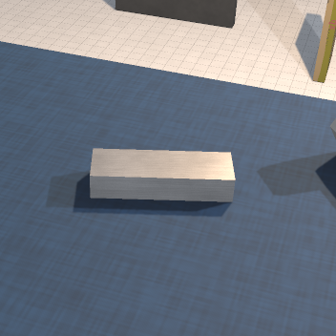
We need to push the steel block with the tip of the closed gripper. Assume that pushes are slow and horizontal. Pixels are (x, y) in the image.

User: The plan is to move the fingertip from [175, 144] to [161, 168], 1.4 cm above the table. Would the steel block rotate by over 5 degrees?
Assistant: No.
